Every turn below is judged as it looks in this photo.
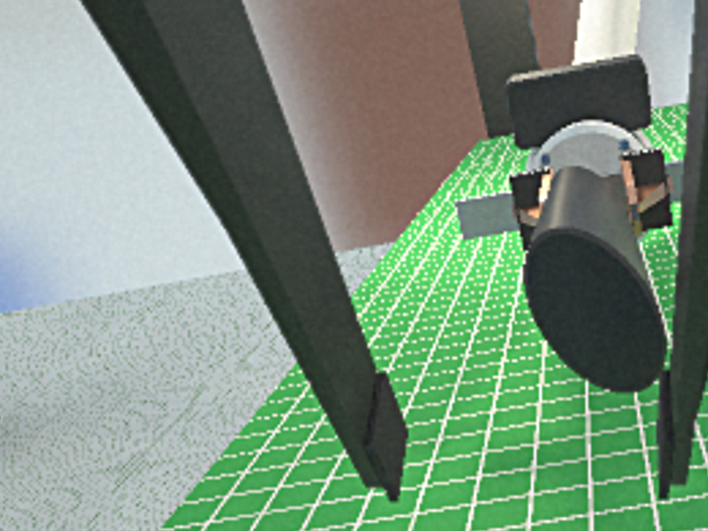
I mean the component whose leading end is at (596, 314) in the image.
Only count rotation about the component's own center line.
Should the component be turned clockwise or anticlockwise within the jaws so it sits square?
clockwise

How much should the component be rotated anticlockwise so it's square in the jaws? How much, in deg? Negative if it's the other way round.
-25
